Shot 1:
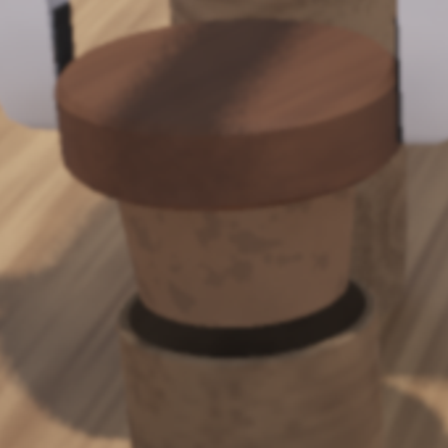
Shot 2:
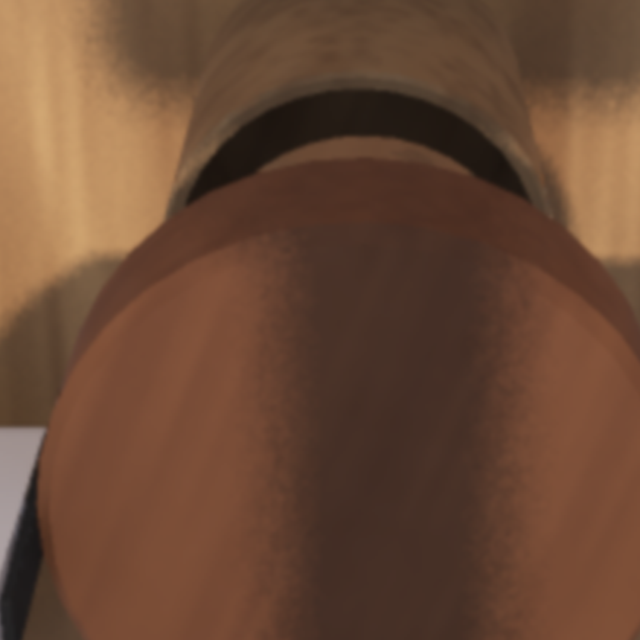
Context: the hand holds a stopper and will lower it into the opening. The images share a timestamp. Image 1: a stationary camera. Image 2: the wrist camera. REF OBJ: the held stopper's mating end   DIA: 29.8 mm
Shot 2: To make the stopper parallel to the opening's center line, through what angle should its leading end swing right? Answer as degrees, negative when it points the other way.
-0.1
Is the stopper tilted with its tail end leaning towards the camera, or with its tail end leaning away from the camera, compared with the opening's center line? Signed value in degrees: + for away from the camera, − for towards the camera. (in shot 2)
-0.1
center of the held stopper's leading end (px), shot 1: (244, 284)
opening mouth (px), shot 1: (247, 308)
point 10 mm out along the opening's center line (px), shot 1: (241, 233)
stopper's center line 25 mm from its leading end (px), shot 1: (228, 92)
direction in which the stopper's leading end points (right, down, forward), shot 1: [0.03, 0.86, 0.51]
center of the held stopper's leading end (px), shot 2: (363, 283)
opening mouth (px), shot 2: (358, 255)
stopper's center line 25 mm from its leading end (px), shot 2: (360, 491)
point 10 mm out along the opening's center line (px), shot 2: (357, 324)
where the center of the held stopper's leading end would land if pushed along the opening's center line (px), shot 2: (363, 264)
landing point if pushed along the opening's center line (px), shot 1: (245, 305)
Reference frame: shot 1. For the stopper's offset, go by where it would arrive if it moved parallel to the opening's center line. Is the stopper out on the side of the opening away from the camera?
Yes
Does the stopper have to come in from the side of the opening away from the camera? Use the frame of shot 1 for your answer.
Yes
